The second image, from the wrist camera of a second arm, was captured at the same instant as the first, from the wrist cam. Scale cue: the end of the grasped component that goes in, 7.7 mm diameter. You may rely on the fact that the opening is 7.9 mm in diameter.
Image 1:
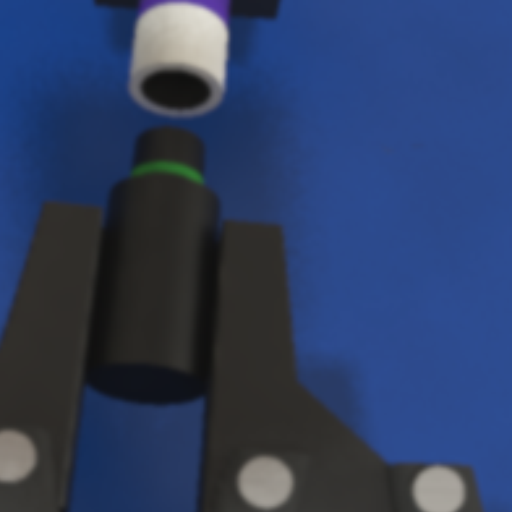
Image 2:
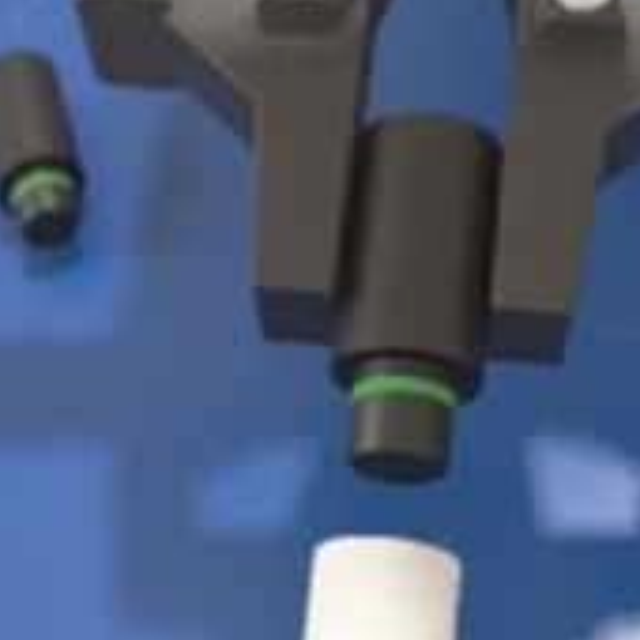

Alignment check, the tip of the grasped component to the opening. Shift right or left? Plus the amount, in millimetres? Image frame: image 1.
0.0 mm

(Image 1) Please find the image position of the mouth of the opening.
(175, 90)

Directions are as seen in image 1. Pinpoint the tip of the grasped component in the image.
(170, 144)

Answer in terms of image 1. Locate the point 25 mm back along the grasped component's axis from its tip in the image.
(147, 364)

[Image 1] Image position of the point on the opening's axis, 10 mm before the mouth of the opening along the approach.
(167, 167)

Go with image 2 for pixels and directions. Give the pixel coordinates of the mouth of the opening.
(387, 560)

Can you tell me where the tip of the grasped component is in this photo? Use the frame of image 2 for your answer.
(397, 468)

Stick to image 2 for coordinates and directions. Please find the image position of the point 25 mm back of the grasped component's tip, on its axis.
(428, 173)

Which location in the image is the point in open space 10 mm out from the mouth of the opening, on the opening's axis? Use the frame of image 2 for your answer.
(401, 431)

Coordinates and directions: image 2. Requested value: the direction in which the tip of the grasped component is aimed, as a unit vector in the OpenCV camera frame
[-0.09, 0.93, -0.35]

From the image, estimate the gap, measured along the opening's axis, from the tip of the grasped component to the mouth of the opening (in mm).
7.1 mm

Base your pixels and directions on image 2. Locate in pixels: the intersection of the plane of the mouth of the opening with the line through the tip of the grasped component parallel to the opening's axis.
(387, 560)

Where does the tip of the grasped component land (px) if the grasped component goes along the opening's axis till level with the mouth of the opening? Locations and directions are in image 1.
(175, 90)
